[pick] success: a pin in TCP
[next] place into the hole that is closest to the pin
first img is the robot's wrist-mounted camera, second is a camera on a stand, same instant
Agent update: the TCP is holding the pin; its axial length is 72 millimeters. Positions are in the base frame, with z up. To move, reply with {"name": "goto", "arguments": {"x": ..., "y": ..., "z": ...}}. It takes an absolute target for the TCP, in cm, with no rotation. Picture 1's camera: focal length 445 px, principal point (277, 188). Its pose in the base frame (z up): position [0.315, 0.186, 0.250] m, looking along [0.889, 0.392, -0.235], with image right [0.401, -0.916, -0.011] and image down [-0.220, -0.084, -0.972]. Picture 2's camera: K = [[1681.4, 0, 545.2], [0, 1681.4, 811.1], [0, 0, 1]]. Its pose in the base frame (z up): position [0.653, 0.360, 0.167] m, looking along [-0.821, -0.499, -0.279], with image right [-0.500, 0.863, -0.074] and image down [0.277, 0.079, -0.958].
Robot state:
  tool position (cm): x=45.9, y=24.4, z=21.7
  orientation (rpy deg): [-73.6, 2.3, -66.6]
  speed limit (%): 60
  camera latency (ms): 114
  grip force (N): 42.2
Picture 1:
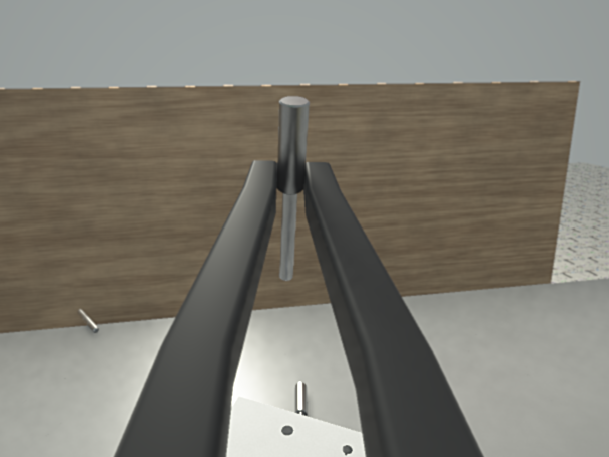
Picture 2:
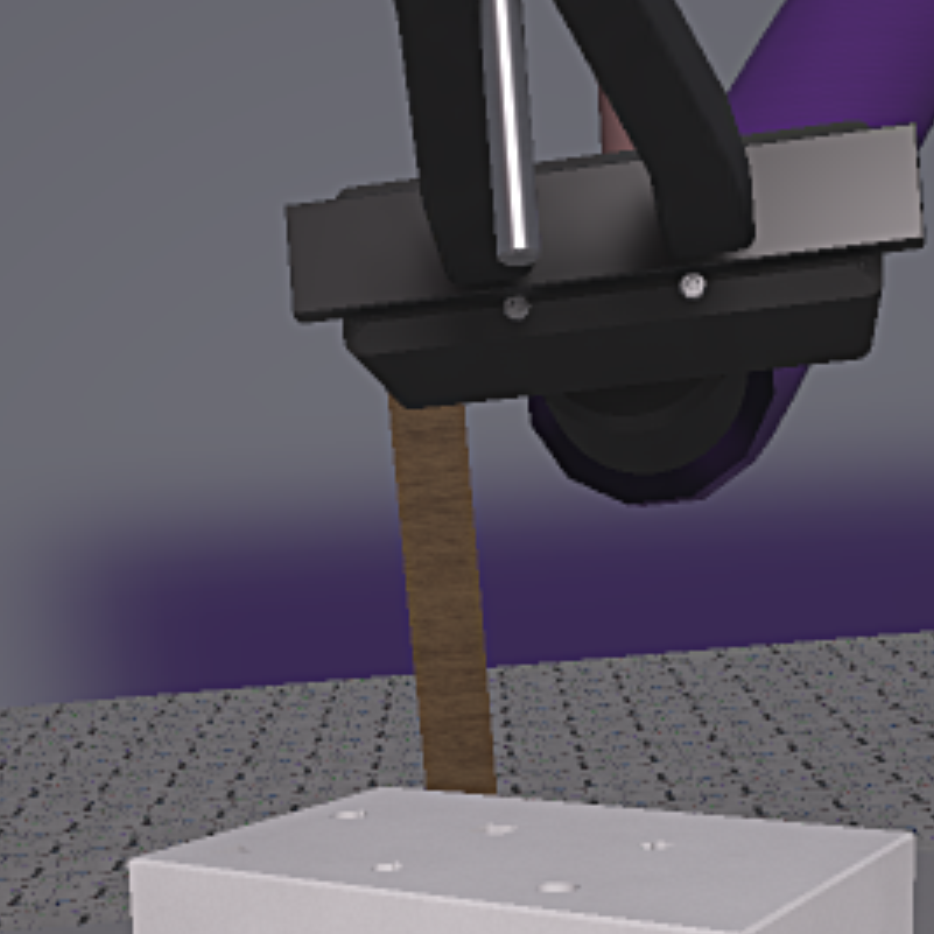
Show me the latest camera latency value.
114 ms
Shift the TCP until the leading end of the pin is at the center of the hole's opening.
{"name": "goto", "arguments": {"x": 46.6, "y": 24.7, "z": 13.8}}
